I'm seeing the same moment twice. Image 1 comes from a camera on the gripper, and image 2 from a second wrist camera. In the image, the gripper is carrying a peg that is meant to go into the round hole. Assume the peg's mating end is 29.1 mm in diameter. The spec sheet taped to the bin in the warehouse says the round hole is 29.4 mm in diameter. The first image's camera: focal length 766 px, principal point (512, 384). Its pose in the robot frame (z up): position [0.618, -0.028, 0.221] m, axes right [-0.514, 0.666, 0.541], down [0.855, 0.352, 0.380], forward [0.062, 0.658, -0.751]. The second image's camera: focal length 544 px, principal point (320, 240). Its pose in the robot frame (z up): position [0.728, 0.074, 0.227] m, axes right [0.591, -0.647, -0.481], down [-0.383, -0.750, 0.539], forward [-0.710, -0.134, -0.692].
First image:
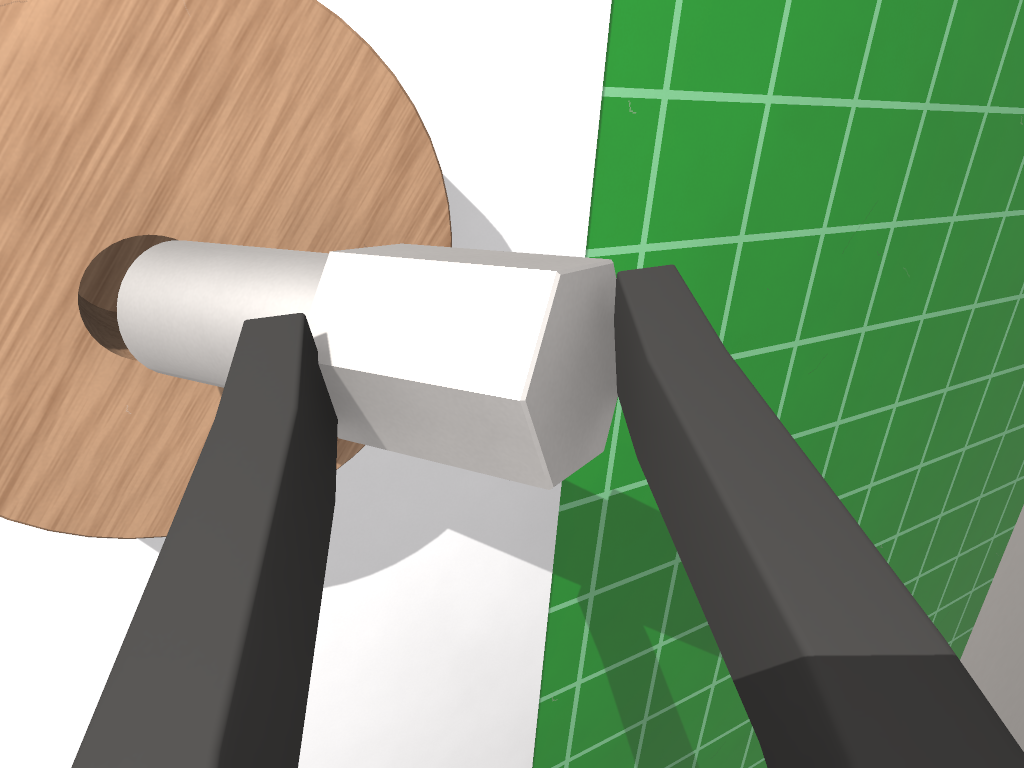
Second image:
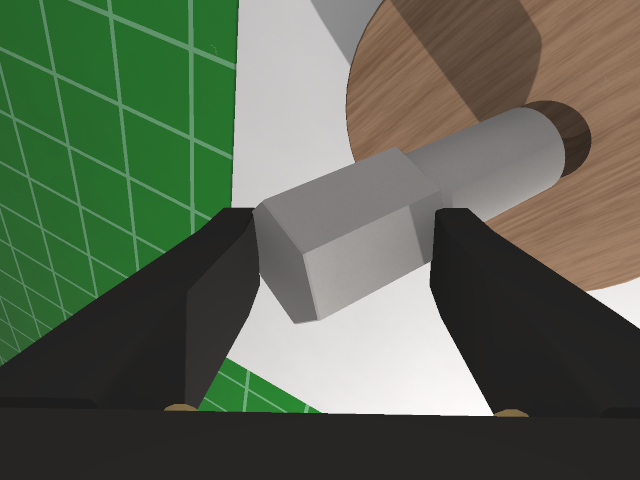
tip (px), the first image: (180, 308)
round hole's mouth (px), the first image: (153, 300)
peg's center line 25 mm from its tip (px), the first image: (261, 321)
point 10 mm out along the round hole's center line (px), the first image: (162, 314)
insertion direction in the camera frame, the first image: [-0.54, -0.38, 0.75]
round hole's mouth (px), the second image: (544, 141)
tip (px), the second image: (526, 150)
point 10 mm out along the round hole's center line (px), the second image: (538, 154)
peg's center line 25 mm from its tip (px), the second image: (473, 175)
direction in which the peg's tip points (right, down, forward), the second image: [0.83, -0.38, 0.41]
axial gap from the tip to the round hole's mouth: 9.5 mm
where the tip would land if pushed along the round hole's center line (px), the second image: (532, 138)
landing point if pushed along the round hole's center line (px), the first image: (171, 295)
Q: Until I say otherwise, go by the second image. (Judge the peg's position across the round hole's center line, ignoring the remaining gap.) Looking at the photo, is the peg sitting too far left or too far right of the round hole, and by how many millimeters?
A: Too far left, 3.9 mm
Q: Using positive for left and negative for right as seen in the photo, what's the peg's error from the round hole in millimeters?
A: +3.9 mm
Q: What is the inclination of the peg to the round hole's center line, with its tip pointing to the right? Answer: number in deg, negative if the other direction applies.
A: 26
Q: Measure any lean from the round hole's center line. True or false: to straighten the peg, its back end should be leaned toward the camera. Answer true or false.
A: true
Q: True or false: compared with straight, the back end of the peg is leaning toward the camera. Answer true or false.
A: false
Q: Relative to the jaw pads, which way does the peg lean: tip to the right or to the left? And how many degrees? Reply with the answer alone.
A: right, 54°
